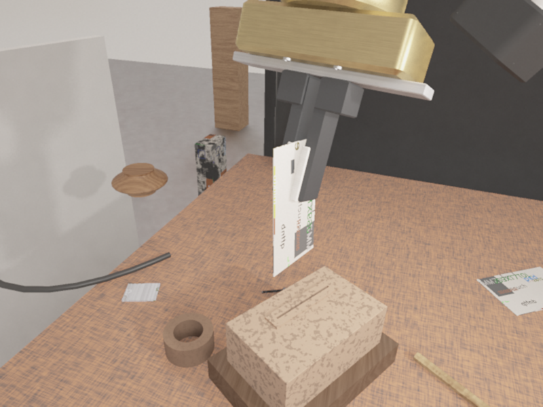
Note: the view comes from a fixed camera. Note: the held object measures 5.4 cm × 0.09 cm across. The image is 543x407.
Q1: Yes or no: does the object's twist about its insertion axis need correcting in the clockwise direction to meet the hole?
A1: Yes
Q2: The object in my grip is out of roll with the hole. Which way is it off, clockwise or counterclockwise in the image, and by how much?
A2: Counterclockwise, by 15°.
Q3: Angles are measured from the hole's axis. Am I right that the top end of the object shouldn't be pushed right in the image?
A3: No
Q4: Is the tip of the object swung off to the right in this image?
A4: Yes.
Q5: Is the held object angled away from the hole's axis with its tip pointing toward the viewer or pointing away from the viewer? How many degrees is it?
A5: Toward, 9°
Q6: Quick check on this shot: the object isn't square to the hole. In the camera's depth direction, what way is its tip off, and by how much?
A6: Toward the camera, 9°
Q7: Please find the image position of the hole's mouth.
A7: [303, 301]
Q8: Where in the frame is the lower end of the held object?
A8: [294, 261]
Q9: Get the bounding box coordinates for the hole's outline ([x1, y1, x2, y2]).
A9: [276, 285, 328, 318]
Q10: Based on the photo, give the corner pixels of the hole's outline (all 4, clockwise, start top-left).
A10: [276, 317], [327, 285], [328, 286], [278, 318]
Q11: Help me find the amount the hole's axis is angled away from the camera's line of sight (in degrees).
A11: 48°
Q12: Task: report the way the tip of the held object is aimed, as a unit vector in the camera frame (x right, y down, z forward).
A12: [0.00, 0.94, 0.33]
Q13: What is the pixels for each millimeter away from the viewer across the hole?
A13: 0.9
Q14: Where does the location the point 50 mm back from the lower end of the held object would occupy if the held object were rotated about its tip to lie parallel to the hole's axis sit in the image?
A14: [298, 199]
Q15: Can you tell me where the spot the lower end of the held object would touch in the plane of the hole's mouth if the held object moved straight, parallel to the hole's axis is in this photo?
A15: [292, 300]
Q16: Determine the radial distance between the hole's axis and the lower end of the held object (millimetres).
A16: 9.0 mm
